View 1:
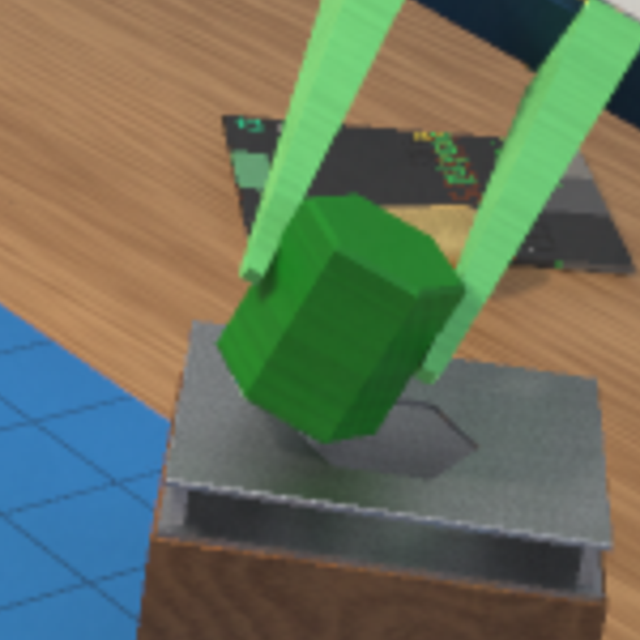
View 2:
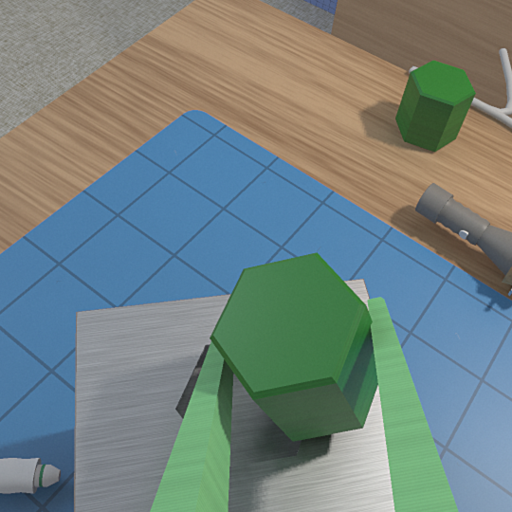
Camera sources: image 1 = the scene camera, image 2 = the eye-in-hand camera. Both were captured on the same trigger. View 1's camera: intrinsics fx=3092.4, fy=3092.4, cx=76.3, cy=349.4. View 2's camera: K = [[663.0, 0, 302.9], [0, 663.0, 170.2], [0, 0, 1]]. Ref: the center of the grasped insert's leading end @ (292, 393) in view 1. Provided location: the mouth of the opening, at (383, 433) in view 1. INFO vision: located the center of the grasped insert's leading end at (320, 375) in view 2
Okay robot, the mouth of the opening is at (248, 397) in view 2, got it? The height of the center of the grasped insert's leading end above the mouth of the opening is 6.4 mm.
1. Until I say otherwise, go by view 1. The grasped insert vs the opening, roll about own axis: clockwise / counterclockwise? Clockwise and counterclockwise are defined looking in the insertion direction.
Clockwise

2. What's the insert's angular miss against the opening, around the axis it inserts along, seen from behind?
5 degrees clockwise
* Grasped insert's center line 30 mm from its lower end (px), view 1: (365, 276)
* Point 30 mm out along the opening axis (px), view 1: (406, 301)
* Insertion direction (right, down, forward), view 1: [-0.11, 0.89, 0.44]
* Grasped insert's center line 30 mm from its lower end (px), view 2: (294, 334)
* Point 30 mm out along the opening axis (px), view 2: (257, 348)
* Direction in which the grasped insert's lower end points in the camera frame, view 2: [0.23, 0.57, 0.79]
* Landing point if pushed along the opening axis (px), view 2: (317, 384)
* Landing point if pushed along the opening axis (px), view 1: (288, 421)

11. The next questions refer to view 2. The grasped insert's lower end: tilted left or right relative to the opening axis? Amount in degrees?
Right, 19°

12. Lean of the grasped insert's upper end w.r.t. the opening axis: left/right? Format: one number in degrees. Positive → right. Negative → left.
-19

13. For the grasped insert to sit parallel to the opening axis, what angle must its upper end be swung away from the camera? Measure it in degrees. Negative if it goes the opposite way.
+10

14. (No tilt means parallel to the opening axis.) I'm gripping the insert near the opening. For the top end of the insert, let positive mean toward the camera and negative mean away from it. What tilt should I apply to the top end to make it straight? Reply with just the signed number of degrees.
-10
